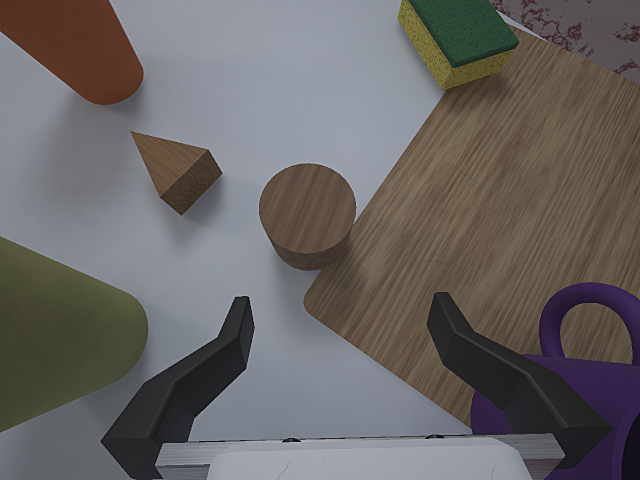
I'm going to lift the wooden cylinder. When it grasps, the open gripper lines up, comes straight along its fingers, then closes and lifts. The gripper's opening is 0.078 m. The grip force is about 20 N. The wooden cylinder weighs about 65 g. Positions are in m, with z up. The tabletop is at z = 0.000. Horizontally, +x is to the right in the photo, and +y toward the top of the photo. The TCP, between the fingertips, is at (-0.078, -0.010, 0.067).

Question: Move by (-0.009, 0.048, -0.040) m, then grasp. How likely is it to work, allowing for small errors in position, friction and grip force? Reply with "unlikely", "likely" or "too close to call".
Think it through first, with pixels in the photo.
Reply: Open fingertips: (255, 236) and (383, 233)
Their height above the table: 0.027 m
Way in: clear.
The fingers overlap it by 0.025 m from their tips.
Width at the pads: 0.052 m
Once gripped, the pads press on it about 15° from head-on.
Weight: about 65 g
Center of mass: (308, 221)
The pads can hold that.
Answer: likely
